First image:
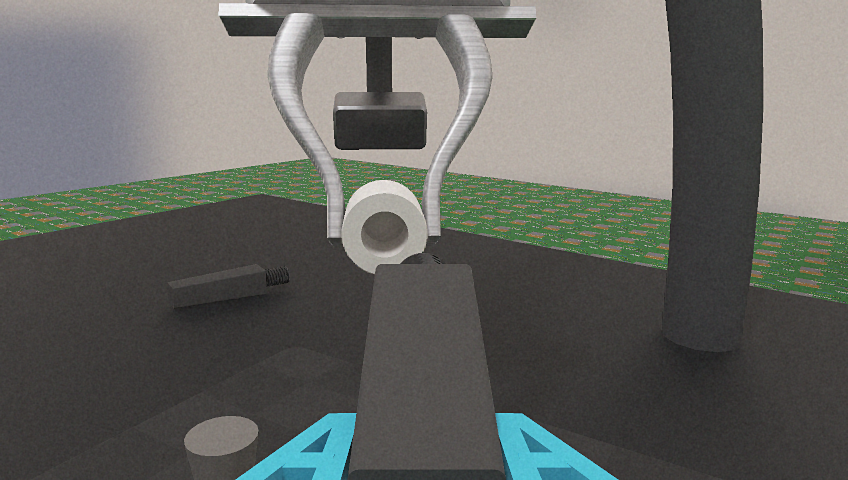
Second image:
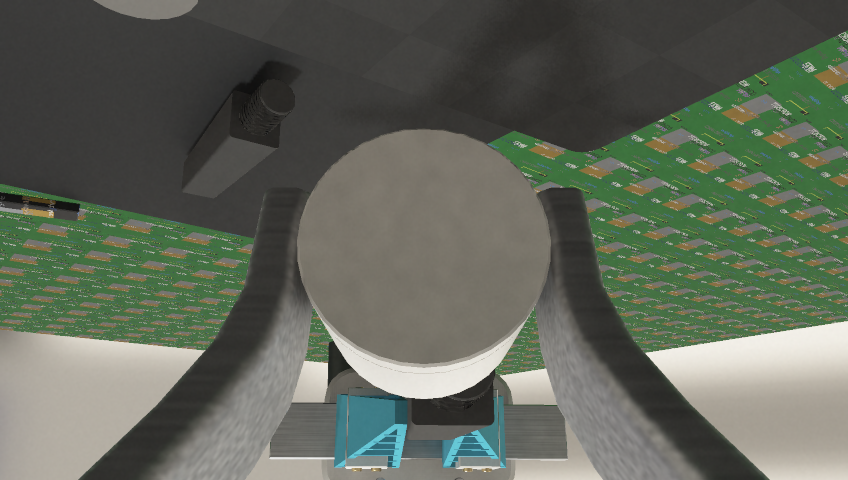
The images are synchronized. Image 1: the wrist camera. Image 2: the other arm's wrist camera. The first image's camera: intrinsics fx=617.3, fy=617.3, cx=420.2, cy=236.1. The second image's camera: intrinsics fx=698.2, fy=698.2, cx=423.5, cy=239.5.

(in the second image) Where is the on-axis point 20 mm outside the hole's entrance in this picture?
(423, 328)
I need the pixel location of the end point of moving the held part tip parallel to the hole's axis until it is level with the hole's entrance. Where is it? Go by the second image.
(482, 307)
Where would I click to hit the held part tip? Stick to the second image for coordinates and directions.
(463, 367)
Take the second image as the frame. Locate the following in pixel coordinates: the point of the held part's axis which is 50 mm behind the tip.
(442, 397)
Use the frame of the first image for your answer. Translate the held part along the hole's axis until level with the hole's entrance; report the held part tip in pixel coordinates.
(410, 231)
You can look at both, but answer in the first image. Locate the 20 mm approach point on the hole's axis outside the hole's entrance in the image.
(385, 249)
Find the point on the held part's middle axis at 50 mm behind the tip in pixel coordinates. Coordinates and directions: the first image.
(424, 357)
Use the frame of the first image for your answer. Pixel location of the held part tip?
(423, 280)
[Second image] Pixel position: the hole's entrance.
(423, 301)
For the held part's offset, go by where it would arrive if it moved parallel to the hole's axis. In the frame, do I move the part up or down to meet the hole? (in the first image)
down
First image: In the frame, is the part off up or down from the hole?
up
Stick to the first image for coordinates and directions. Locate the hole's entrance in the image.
(384, 234)
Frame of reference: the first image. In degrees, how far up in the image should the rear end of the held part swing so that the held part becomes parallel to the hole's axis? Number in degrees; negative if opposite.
-1
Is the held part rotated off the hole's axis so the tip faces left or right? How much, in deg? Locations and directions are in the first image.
right, 4 degrees
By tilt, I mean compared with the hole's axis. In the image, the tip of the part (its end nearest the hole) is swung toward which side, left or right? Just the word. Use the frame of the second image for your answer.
right
